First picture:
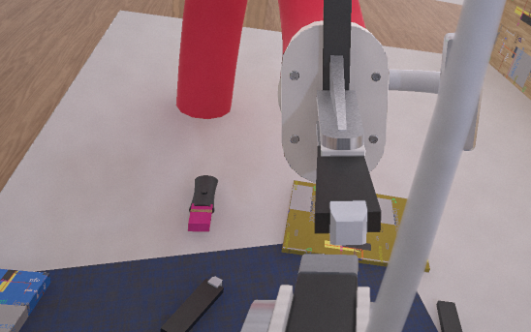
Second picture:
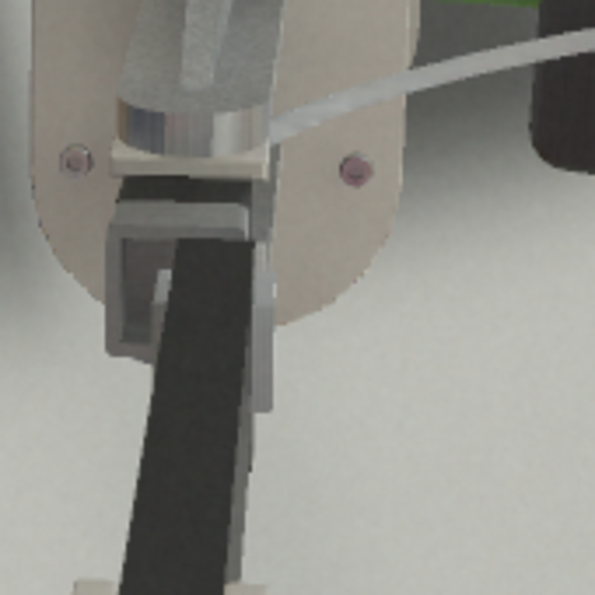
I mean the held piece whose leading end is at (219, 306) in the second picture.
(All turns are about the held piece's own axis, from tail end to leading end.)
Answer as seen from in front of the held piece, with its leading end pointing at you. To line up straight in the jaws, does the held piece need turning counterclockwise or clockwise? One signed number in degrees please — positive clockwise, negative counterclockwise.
0
